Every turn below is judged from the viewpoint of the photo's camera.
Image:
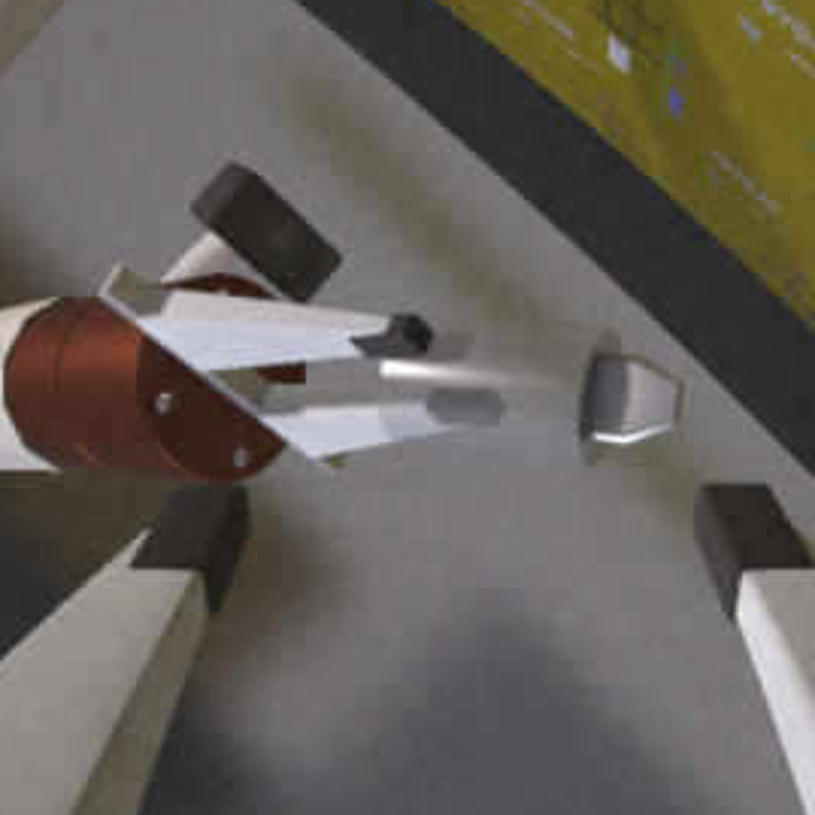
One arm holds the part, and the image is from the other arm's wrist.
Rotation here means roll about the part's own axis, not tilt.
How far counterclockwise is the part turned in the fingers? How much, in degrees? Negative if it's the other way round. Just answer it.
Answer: 20
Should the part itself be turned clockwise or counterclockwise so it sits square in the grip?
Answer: Clockwise
